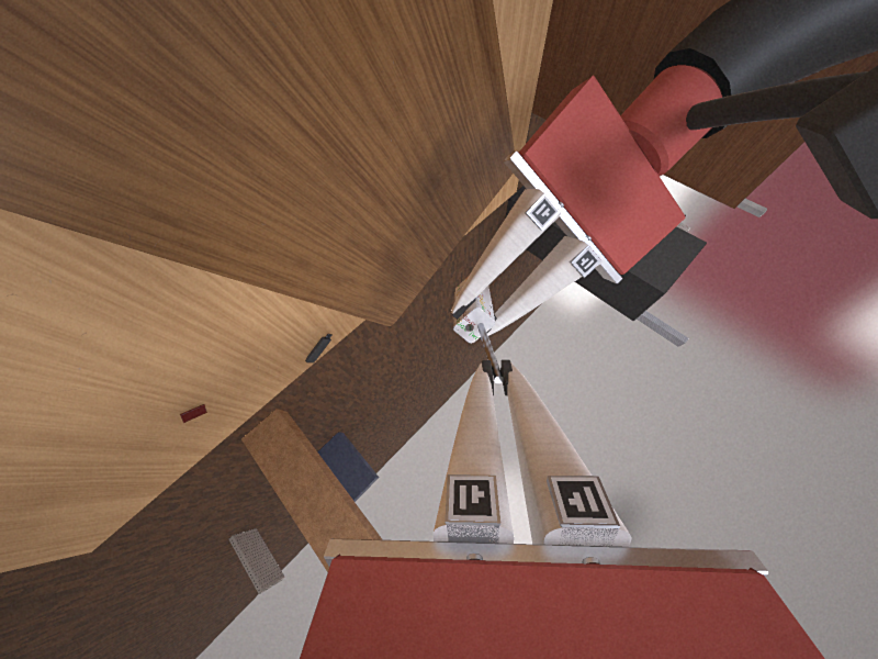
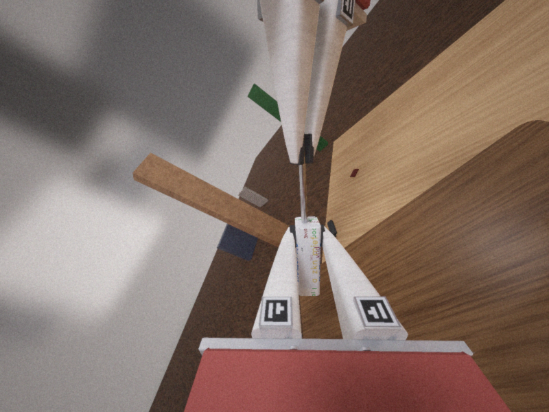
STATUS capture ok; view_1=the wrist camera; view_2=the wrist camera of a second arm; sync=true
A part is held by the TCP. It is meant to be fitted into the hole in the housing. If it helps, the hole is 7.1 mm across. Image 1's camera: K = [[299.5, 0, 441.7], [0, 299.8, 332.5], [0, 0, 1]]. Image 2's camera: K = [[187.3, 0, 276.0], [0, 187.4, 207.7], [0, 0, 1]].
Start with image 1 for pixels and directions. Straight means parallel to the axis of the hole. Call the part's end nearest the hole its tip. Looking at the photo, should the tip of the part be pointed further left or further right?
It should be pointed further right.

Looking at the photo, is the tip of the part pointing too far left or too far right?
It's pointing too far left.

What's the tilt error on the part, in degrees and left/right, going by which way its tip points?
6° left

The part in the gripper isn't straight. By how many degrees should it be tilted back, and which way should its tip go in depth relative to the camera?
3°, tip toward the camera

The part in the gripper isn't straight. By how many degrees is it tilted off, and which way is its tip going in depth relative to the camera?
3°, tip away from the camera

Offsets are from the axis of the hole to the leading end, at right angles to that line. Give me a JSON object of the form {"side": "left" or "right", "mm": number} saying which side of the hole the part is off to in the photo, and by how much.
{"side": "right", "mm": 9}

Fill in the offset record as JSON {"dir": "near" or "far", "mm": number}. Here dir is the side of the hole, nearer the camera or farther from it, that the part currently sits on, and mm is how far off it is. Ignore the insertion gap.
{"dir": "near", "mm": 2}
